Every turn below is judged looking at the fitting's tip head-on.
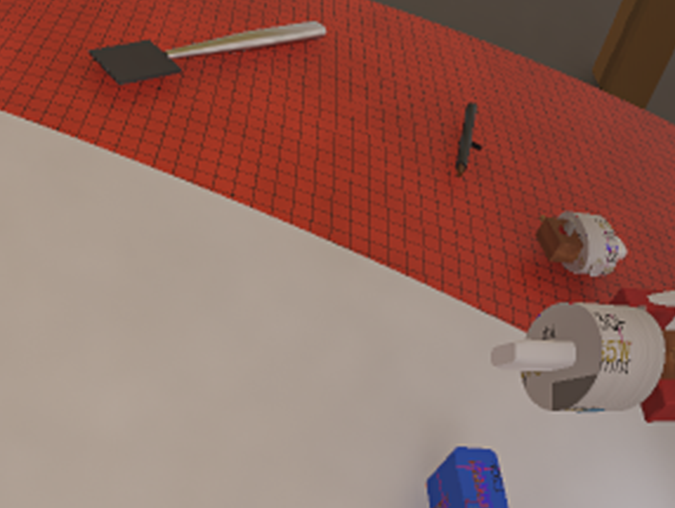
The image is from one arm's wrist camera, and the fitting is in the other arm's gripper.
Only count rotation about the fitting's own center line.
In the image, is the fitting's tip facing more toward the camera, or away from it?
toward
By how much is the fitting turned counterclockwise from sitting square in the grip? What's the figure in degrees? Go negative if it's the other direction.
-26.8
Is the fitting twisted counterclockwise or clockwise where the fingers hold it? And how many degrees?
clockwise, 26.8°
